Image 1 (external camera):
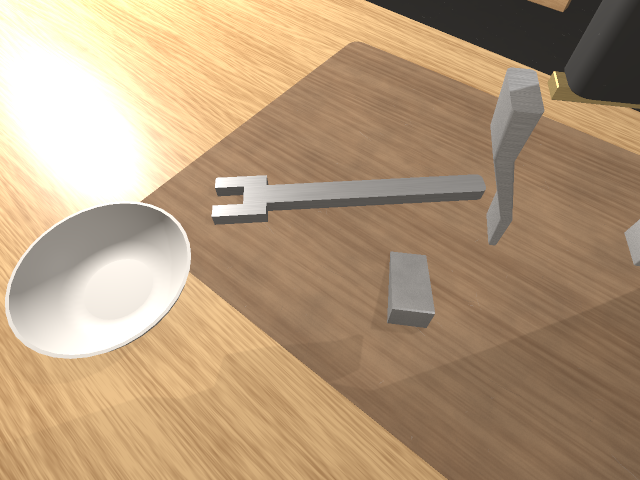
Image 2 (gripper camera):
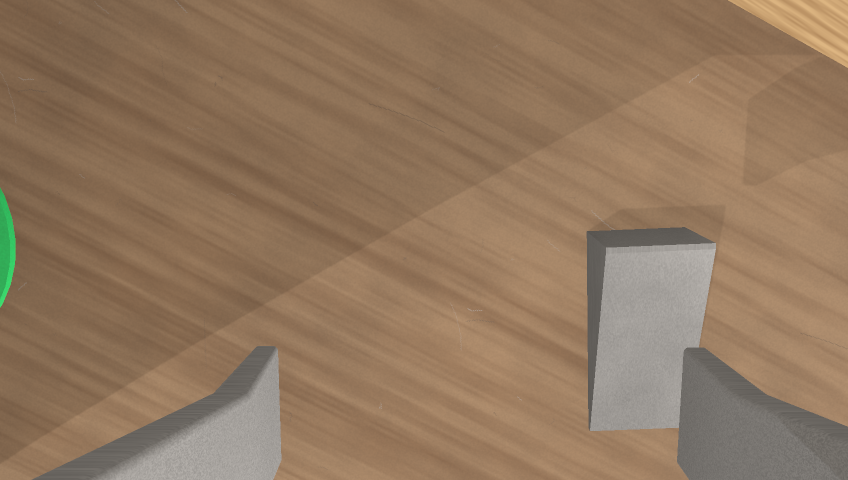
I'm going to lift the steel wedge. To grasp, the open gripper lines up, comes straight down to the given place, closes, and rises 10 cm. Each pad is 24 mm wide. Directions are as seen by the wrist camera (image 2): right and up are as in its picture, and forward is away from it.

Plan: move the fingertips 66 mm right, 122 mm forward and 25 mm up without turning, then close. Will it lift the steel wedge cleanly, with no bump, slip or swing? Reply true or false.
true

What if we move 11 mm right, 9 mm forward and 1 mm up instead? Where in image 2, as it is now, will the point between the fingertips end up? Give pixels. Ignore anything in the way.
(530, 391)

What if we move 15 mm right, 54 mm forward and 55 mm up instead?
(524, 149)
